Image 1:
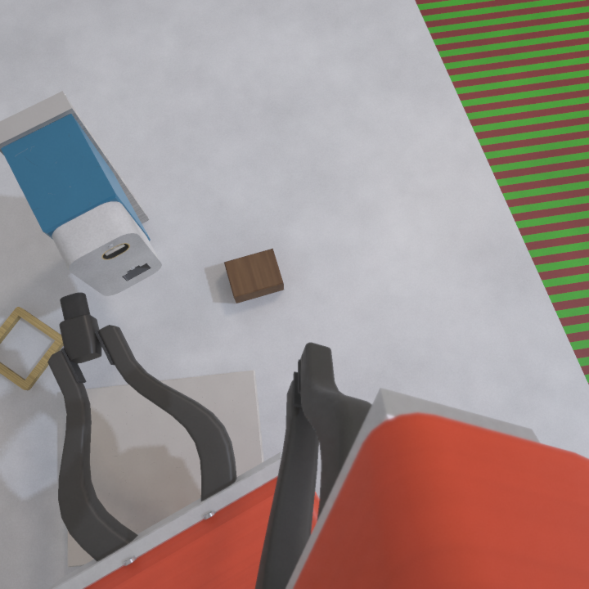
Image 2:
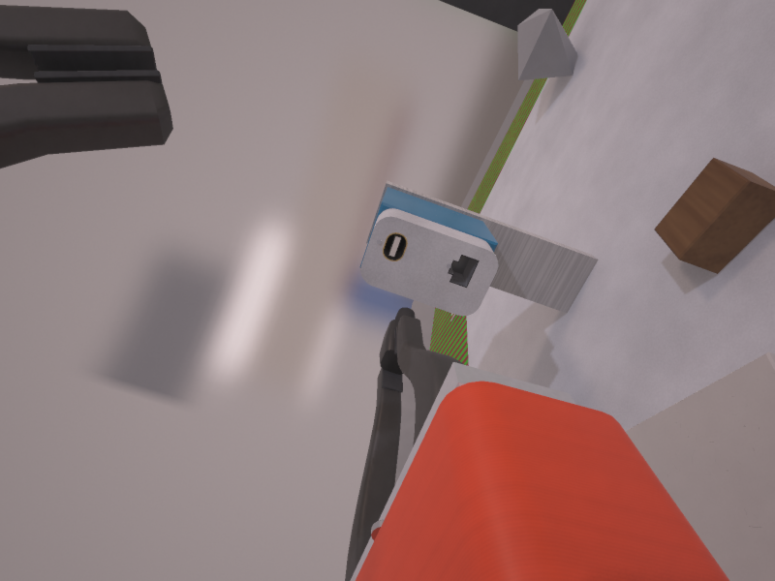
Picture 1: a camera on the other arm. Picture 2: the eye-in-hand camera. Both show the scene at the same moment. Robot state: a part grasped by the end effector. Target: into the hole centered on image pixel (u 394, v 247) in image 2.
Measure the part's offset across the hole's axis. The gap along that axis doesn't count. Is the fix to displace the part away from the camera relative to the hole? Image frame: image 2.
No

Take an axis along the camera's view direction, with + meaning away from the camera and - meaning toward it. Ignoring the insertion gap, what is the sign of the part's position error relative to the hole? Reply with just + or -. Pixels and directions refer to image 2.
+

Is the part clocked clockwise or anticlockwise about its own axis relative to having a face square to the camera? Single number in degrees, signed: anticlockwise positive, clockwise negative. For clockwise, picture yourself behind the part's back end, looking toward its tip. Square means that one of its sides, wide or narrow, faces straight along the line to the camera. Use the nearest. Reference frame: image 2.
-9

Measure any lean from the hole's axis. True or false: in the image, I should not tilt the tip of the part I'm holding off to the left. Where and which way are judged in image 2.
False

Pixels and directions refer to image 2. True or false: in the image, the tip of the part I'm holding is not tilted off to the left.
True

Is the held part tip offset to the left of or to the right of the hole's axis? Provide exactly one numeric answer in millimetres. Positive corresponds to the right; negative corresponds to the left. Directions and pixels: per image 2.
6.7

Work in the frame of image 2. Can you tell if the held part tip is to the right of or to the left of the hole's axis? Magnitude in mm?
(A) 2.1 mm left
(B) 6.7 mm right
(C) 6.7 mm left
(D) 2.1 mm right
B

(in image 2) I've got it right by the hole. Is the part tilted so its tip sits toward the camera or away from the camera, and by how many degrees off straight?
Tip toward the camera, 11°

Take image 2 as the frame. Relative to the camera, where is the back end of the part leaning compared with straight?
Away from the camera

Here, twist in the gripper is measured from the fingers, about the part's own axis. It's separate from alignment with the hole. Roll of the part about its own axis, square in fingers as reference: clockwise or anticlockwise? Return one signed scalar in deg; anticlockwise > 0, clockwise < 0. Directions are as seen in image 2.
-1

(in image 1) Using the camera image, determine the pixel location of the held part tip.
[72, 296]

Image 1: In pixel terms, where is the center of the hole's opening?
[115, 251]

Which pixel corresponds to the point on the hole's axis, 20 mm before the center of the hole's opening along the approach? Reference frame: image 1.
[137, 291]

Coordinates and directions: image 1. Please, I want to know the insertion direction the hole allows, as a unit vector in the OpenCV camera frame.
[-0.51, -0.83, 0.21]

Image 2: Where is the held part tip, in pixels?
[404, 316]

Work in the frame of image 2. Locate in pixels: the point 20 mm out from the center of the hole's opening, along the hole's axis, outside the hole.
[392, 262]

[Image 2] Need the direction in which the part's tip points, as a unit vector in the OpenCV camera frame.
[0.16, -0.55, 0.82]

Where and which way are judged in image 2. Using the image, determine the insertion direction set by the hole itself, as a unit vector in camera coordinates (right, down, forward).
[0.06, -0.38, 0.92]

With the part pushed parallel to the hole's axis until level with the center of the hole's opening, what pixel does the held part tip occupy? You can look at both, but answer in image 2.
[405, 314]

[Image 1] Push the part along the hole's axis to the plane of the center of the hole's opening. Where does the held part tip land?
[70, 292]
